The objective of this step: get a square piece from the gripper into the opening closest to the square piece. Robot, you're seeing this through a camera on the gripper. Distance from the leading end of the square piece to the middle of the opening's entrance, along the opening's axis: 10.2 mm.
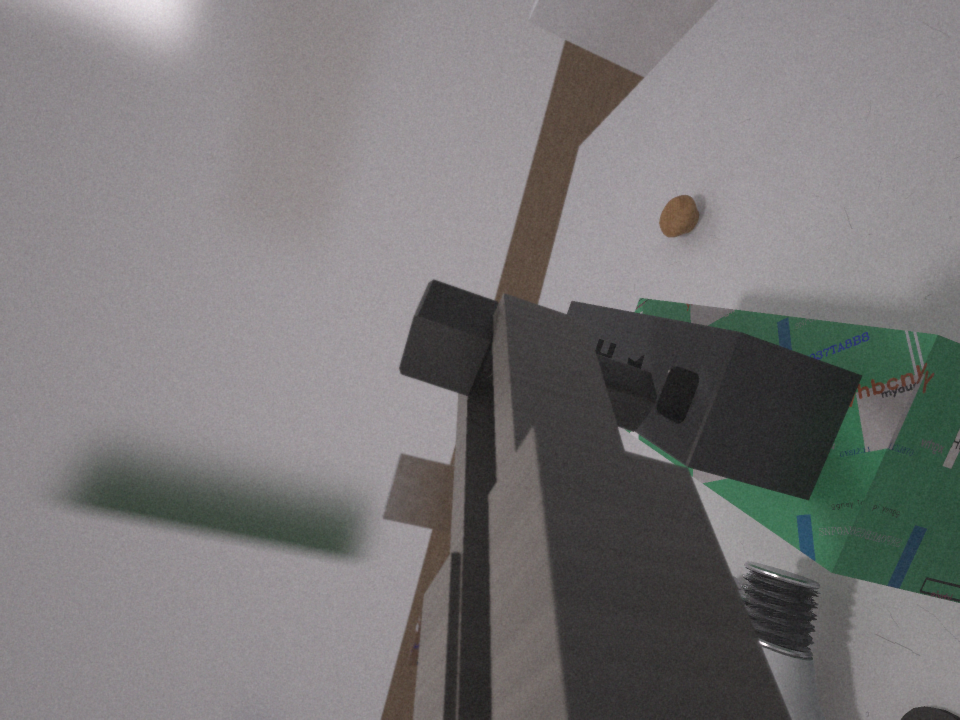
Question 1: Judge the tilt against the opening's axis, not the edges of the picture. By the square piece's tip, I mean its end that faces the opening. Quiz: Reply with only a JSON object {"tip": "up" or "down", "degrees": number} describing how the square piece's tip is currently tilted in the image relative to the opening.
{"tip": "down", "degrees": 2}

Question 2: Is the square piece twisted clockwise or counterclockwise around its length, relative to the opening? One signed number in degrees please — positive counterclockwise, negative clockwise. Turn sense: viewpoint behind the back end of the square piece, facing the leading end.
-30

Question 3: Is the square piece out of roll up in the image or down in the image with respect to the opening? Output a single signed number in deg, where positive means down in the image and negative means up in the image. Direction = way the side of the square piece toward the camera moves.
30

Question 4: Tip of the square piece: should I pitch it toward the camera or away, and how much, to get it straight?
Away, 8°

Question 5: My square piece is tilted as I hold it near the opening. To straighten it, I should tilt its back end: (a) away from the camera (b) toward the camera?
b

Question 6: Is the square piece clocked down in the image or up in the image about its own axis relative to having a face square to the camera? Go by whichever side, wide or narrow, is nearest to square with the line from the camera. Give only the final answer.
Down
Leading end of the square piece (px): (641, 401)
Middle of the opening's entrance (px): (676, 393)
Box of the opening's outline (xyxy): [653, 364, 701, 425]
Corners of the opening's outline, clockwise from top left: (671, 364), (701, 374), (681, 425), (653, 410)
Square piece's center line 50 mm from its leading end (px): (472, 344)
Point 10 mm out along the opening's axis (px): (646, 384)
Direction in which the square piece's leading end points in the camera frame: [0.94, 0.32, 0.09]
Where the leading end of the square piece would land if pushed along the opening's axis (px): (672, 411)
